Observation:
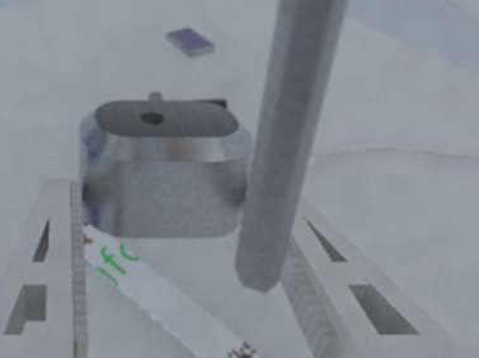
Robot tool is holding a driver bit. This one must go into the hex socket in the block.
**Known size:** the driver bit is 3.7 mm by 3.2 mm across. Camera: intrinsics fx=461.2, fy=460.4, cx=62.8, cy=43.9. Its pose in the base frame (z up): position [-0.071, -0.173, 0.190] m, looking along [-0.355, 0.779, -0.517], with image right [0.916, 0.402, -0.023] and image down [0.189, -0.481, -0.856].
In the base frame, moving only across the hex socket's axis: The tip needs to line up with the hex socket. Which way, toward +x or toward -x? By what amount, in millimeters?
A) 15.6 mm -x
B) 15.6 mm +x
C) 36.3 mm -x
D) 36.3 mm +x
A
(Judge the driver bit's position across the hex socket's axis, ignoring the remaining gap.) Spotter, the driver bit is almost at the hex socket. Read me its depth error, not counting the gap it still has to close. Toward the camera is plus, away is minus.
+30.4 mm
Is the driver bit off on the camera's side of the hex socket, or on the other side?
the camera's side
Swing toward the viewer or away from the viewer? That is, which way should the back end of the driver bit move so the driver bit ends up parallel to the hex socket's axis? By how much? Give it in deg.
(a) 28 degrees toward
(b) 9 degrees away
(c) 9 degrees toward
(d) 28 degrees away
b
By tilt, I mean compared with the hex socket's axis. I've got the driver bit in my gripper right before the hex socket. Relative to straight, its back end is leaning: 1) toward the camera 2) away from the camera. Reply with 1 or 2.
1
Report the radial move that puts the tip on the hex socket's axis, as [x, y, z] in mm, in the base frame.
[-15.6, 28.3, -6.5]
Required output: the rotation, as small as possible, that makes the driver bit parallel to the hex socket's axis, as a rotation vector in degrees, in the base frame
[-9, 0, -1]
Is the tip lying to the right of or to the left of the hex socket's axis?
Right
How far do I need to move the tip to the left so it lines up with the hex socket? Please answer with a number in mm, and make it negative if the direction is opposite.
+12.7
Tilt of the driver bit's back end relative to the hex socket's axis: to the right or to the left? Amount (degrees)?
Left, 1 degree
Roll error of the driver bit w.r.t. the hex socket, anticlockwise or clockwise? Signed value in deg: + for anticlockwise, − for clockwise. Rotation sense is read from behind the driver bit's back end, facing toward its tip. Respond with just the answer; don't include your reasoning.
+4
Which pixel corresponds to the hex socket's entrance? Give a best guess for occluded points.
(152, 118)
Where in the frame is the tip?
(255, 275)
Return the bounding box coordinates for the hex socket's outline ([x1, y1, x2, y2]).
[139, 112, 165, 124]
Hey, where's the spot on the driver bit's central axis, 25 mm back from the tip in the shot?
(309, 13)
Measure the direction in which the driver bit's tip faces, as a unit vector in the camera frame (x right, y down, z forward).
[0.06, 0.88, 0.47]
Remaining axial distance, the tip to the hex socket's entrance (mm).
2.5 mm
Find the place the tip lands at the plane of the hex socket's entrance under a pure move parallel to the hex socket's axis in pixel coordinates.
(251, 297)
